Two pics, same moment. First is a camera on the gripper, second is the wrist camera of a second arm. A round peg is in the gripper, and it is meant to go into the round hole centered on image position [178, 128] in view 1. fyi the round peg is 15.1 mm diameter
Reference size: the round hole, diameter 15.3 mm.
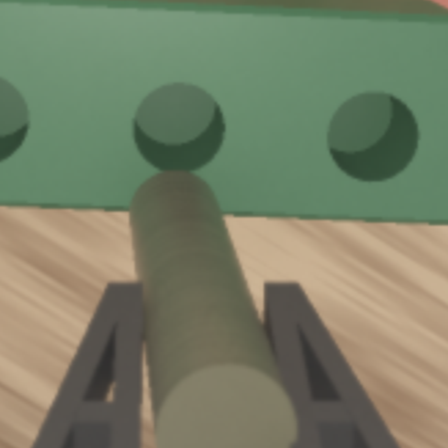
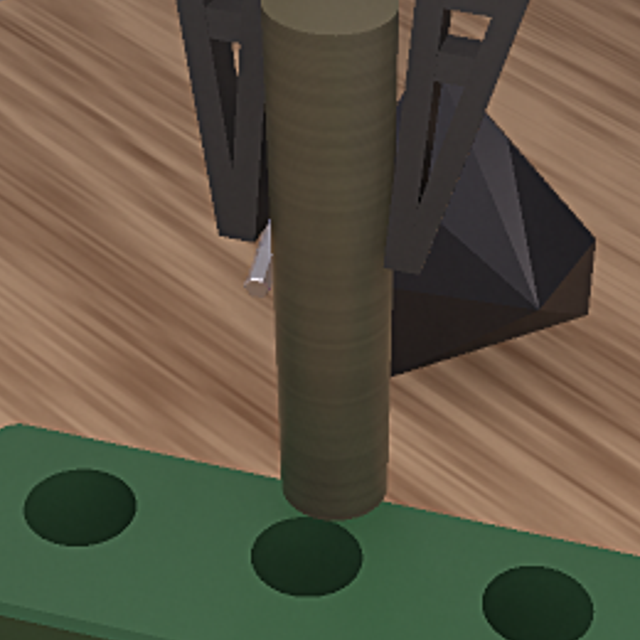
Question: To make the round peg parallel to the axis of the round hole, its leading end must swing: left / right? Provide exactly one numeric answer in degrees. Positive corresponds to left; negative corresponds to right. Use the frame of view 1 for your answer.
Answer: -2

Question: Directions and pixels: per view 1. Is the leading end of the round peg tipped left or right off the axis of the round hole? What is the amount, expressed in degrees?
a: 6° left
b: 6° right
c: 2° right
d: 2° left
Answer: d

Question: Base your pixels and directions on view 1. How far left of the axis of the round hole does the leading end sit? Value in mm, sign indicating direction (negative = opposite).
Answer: +3.1

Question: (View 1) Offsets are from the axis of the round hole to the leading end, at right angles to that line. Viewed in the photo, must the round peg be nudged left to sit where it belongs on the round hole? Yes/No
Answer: No

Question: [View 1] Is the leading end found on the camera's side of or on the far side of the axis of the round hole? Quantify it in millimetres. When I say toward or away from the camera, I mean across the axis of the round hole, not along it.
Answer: 14.0 mm to the far side

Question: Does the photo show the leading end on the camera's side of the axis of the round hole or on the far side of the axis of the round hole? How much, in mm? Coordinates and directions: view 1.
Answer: 14.0 mm to the far side

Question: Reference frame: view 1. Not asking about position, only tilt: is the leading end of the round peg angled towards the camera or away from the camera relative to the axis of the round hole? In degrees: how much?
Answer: 1° towards
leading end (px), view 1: (174, 214)
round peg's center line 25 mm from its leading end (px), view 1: (187, 271)
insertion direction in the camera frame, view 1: [-0.02, -0.07, 1.00]
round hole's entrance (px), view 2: (306, 556)
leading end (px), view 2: (334, 484)
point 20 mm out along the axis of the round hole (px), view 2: (308, 446)
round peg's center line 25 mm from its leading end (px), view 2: (333, 340)
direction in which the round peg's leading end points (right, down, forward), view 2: [-0.06, 0.65, 0.76]
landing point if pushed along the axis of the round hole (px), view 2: (334, 486)
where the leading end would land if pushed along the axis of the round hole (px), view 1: (174, 213)

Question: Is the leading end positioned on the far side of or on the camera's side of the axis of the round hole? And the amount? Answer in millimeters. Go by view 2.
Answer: 13.9 mm to the far side

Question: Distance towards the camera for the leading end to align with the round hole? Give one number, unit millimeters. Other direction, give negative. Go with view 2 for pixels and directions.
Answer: +13.9
